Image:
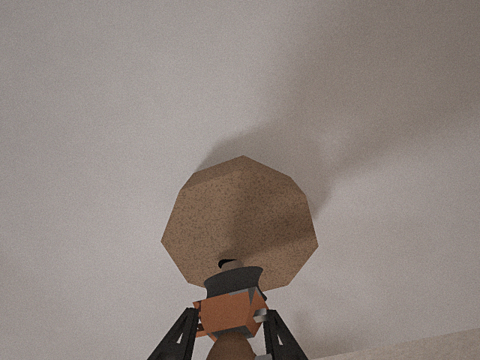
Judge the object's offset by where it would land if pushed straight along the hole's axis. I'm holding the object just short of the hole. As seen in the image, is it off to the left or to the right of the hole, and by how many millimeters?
To the right, 2.1 mm
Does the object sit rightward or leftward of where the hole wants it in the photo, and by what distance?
Rightward, 2.1 mm
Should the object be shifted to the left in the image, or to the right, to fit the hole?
It should be shifted to the left.
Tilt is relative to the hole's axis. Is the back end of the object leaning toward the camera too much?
No
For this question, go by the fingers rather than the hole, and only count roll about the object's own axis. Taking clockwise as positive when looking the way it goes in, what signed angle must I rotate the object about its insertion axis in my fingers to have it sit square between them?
24°
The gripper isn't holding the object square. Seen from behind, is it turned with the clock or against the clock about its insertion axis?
It's turned against the clock.
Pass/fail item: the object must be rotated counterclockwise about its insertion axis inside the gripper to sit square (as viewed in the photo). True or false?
False
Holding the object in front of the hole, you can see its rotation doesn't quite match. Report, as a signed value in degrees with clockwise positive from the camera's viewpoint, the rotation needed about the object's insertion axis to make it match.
+24 degrees
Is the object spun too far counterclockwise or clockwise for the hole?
Counterclockwise
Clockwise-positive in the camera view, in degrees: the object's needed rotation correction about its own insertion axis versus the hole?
24°
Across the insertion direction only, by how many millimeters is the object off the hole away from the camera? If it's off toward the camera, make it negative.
-4.2 mm
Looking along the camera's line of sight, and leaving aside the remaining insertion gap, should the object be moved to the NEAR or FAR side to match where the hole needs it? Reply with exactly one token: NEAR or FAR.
FAR
